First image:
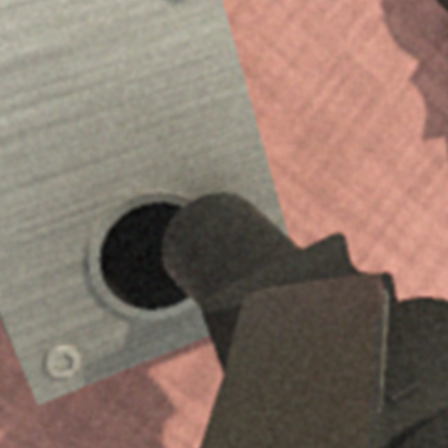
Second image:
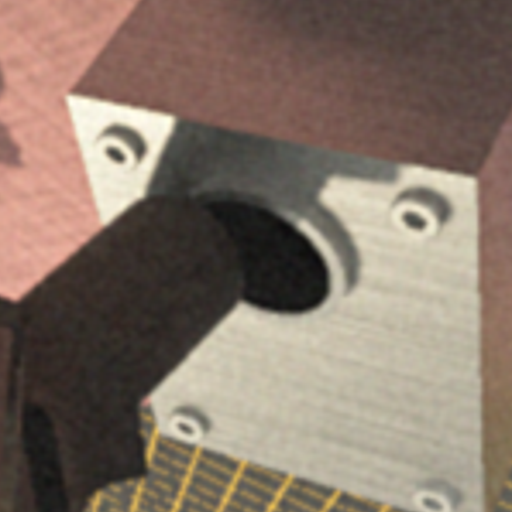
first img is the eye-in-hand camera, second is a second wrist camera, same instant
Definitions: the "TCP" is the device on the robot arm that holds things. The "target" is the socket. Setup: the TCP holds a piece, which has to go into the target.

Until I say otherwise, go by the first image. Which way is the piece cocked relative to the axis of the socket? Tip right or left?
left
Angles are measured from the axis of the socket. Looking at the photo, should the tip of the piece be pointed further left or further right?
It should be pointed further right.
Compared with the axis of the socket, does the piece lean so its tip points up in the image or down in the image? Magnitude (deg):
11° up
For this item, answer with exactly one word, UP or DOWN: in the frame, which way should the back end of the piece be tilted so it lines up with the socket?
UP
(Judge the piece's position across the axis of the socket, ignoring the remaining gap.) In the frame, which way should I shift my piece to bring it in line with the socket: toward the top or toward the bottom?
bottom
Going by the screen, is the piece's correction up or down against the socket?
The correction is down on the screen.
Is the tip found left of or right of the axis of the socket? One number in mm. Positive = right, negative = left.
7.7
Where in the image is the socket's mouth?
[157, 256]
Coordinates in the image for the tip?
[211, 239]
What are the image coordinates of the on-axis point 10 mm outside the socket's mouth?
[175, 278]
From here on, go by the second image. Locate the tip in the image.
[182, 257]
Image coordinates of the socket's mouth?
[257, 259]
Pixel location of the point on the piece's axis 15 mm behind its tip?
[100, 332]
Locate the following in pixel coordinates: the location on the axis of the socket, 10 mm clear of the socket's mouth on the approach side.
[216, 327]
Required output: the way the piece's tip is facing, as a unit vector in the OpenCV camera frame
[0.58, -0.53, 0.62]
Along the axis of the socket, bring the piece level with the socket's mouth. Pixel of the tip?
[190, 245]
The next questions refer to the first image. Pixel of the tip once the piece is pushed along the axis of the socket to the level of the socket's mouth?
[207, 235]
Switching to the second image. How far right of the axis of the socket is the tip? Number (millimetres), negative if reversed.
-6.8
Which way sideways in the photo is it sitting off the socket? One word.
left
